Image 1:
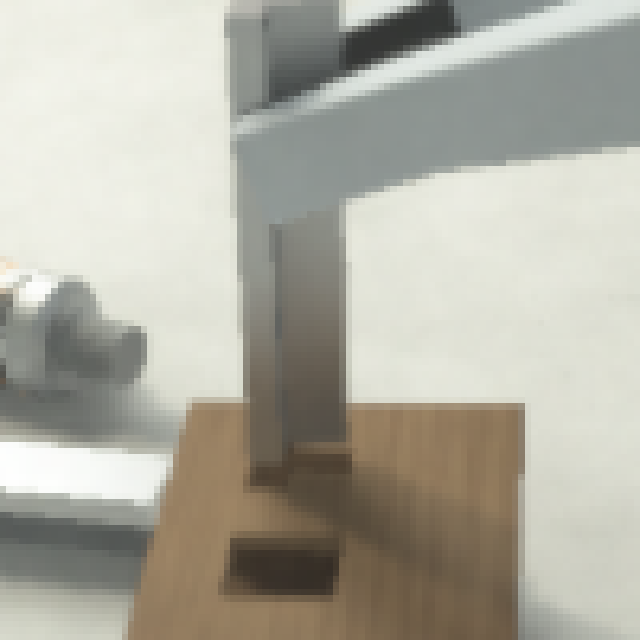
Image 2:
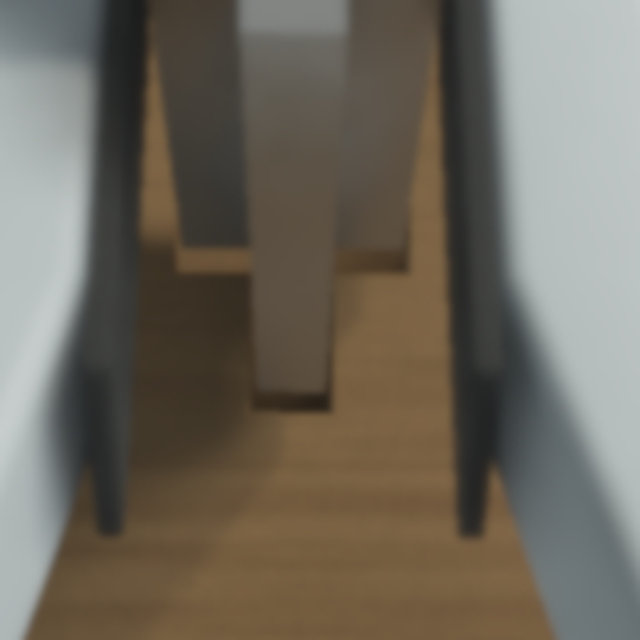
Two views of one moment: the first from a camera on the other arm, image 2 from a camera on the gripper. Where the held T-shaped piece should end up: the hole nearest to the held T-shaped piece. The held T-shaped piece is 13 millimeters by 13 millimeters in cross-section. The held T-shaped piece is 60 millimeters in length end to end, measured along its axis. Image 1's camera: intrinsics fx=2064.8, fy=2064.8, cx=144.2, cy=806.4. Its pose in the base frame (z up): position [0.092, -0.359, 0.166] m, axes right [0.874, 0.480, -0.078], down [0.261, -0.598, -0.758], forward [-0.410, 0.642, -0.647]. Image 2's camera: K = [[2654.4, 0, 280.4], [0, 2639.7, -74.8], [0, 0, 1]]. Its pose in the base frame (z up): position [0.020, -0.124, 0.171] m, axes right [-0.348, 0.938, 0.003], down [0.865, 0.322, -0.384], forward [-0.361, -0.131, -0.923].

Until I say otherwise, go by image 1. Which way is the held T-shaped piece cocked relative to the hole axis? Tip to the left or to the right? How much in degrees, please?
0°
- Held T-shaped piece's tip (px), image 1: (301, 437)
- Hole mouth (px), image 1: (301, 461)
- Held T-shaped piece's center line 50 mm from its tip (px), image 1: (288, 77)
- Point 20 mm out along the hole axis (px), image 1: (297, 330)
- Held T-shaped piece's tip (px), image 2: (292, 281)
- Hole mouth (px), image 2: (291, 297)
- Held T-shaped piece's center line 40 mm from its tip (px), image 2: (293, 49)
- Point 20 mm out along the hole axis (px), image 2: (293, 201)
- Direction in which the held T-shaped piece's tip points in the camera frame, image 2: [0.00, 0.38, 0.92]
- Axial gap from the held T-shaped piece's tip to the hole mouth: 4 mm
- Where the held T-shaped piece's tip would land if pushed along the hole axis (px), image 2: (291, 297)
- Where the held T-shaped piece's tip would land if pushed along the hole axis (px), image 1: (301, 461)
